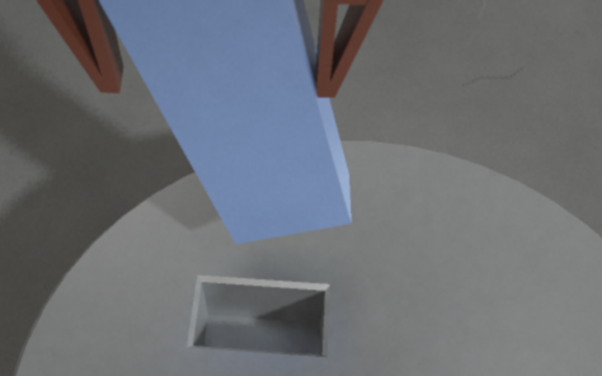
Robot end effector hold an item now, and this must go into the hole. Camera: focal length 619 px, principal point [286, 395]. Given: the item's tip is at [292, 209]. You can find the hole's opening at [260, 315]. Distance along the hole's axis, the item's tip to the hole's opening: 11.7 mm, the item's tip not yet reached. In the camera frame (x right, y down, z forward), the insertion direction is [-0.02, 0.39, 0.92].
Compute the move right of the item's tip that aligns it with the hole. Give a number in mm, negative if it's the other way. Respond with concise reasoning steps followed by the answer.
Lower end at [292, 209], hole at [260, 315]
Gap along the axis ≈ 11.7 mm
Pushed straight in, it lands at [290, 250]
Its miss has a component of 29.3 px right
Scale that way ≈ 5.37 px/mm
Offset = 29.3 / 5.37 = 5.5 mm
Final answer: -5.5

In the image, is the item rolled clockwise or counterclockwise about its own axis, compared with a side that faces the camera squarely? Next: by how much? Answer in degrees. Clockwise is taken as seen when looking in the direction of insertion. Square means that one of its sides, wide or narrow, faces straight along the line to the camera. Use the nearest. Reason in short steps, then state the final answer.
Across its lower end, its midline runs from [236, 220] to [350, 198]
Square to the camera, that would run from [238, 233] to [347, 185]
So it's rolled about 17° clockwise
Final answer: 17 deg clockwise

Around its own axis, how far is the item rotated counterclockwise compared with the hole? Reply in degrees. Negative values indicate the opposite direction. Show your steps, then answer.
Across its lower end, its midline runs from [236, 220] to [350, 198]
Matched to the hole, that would run from [237, 217] to [350, 201]
So it's rolled about 4° counterclockwise
Final answer: 4

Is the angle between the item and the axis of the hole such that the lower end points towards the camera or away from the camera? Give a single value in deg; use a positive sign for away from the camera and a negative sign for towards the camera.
-2

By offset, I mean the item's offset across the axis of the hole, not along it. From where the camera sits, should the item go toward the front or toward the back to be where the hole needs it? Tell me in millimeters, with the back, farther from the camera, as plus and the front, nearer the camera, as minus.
-14.3 mm
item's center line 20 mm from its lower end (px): [255, 117]
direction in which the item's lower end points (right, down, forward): [0.27, 0.40, 0.87]
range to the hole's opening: 11.4 cm
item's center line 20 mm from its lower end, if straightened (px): [296, 117]
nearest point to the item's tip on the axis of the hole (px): [259, 279]
